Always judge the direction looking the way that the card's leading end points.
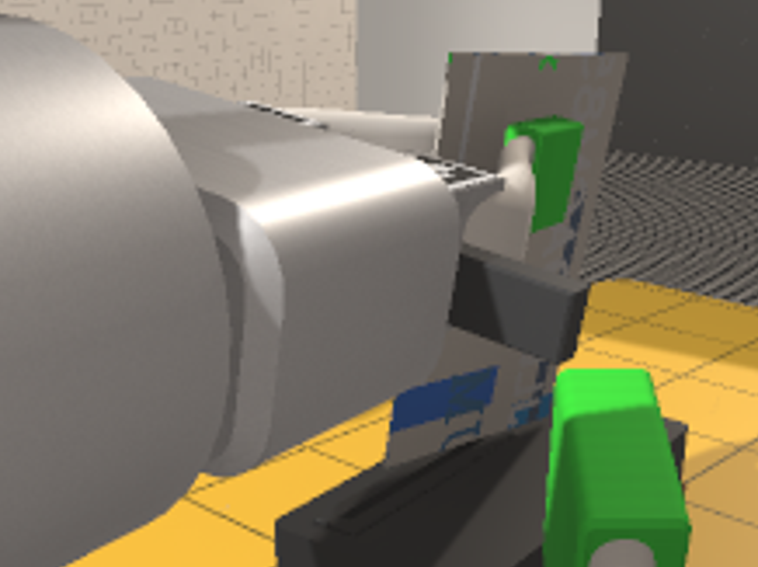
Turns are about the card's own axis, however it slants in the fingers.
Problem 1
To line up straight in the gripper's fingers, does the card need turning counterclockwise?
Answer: Yes
